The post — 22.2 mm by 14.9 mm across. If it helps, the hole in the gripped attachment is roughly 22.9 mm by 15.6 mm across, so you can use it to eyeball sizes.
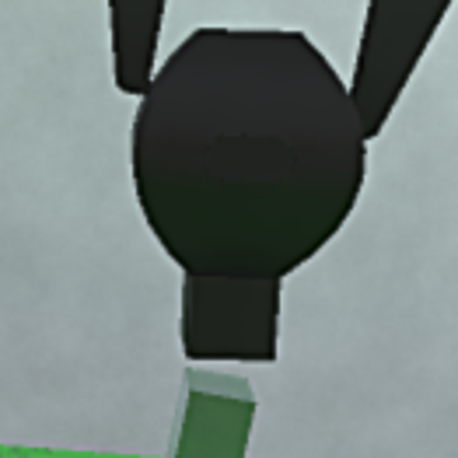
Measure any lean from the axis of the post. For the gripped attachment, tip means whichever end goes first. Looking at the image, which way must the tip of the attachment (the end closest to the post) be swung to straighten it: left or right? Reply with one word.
left

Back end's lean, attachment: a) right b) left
b

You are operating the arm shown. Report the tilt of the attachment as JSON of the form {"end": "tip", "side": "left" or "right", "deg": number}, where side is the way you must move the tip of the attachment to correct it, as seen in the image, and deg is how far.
{"end": "tip", "side": "left", "deg": 9}
